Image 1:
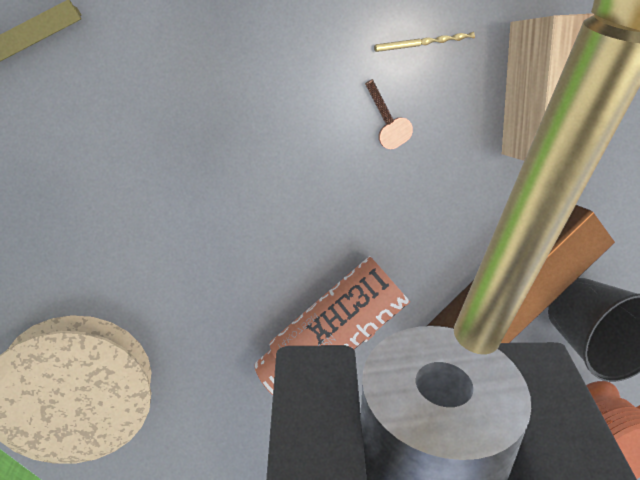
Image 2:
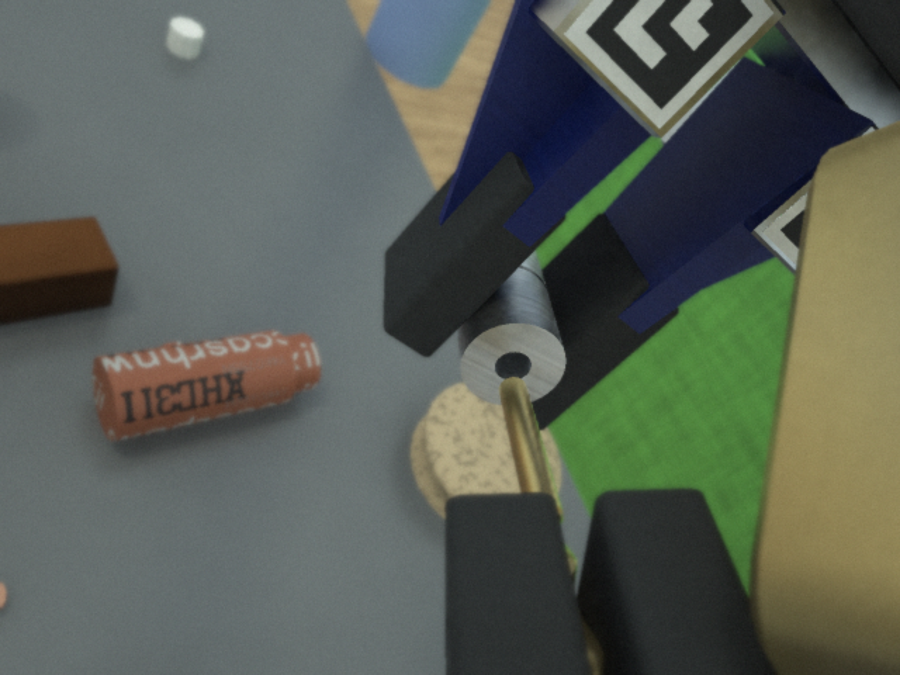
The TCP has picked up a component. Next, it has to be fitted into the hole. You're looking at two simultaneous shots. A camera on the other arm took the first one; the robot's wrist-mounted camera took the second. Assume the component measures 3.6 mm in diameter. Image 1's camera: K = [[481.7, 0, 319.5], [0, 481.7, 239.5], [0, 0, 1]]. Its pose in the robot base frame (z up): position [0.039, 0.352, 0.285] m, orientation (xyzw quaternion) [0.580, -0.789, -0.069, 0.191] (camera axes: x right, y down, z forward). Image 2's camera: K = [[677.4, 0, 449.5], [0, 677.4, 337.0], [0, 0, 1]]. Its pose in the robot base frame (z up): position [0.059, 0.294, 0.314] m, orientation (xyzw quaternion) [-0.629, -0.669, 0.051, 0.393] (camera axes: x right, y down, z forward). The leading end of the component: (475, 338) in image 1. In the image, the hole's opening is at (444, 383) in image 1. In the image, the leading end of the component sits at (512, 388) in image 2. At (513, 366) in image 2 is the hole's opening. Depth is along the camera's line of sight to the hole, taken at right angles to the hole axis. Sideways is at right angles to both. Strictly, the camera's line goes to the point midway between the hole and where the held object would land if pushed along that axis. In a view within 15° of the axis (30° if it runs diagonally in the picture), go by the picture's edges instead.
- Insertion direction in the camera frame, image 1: [0.01, 0.83, 0.56]

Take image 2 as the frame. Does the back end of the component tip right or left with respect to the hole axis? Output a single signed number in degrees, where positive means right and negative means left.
2
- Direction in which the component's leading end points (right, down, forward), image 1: [-0.08, 0.75, 0.66]
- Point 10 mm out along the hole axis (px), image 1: (461, 296)
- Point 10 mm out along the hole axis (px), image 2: (522, 417)

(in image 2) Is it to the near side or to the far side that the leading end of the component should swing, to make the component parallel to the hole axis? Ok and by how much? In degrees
Near side, 9°

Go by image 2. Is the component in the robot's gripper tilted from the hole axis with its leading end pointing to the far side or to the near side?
Far side
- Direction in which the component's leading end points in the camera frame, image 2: [-0.05, -0.46, 0.89]
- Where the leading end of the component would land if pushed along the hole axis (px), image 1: (463, 388)
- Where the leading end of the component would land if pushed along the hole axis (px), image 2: (507, 358)
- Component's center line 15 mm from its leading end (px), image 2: (530, 461)

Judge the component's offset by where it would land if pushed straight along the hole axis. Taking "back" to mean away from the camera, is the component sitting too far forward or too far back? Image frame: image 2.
too far forward
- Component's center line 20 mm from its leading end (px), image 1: (587, 104)
